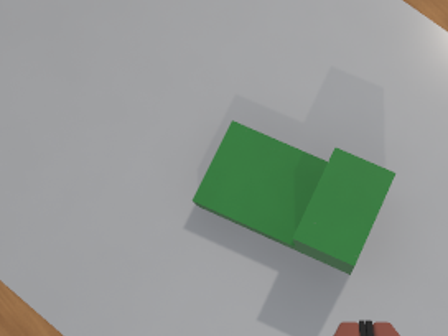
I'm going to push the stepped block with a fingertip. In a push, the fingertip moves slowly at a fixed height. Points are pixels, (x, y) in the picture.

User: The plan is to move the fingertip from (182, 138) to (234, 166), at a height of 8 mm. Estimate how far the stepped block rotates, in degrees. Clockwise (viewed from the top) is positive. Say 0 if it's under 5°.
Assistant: 0
